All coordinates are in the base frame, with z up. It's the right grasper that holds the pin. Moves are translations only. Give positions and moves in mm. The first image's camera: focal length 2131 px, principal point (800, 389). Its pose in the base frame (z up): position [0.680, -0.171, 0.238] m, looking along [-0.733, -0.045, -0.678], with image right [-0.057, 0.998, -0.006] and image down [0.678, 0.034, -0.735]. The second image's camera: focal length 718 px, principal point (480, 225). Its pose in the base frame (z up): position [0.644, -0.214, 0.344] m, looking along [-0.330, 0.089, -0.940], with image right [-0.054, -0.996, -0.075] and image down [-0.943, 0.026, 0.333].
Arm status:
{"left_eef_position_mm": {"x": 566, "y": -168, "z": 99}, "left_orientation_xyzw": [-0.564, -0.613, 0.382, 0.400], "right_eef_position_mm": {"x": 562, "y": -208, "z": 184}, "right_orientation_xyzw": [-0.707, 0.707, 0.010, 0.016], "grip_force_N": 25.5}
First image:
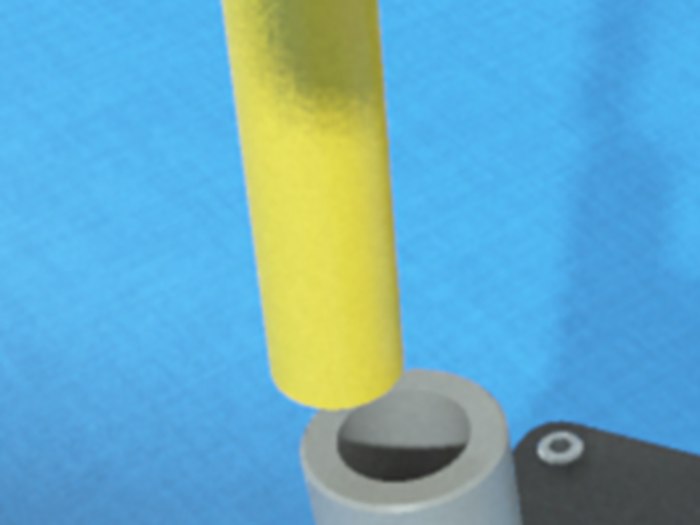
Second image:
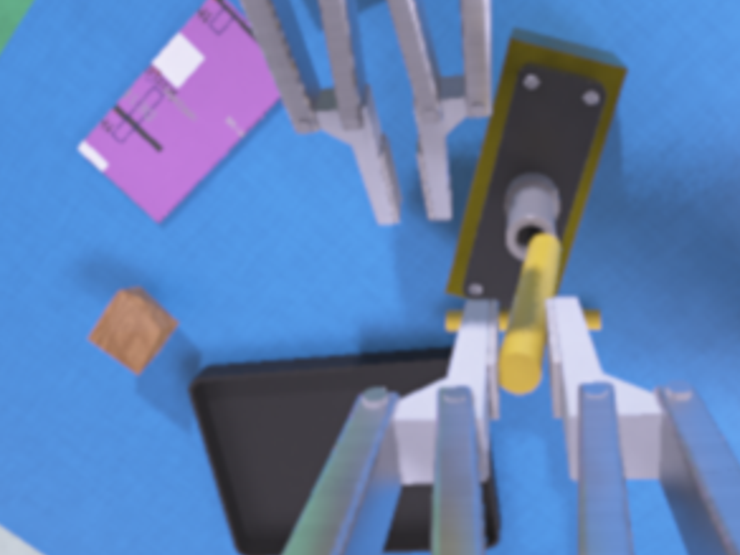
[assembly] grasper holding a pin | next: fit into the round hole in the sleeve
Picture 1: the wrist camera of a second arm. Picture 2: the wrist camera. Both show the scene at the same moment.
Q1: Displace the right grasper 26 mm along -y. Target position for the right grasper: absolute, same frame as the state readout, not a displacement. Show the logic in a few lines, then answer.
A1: Now at {"x": 562, "y": -208, "z": 184}
Move by {"x": 0, "y": -26, "z": 0}
x: 562 + 0 = 562
y: -208 - 26 = -234
z: 184 + 0 = 184
So: {"x": 562, "y": -234, "z": 184}
